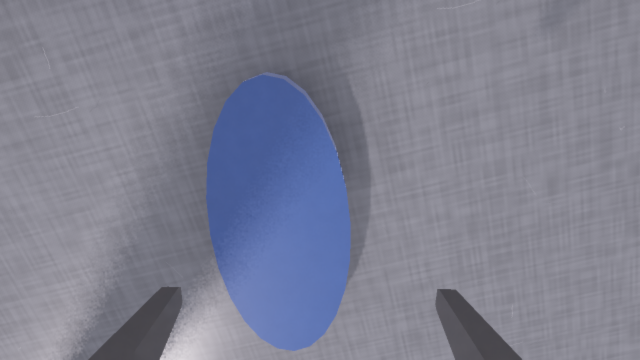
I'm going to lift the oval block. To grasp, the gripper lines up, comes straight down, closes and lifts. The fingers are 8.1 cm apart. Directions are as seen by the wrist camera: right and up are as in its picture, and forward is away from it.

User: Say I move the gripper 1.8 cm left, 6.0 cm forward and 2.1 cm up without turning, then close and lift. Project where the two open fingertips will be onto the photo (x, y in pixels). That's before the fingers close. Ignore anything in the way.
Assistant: [188, 213] and [361, 215]

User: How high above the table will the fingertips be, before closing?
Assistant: 0.5 cm

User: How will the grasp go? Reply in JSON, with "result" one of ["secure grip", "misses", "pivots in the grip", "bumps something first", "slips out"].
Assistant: {"result": "secure grip"}
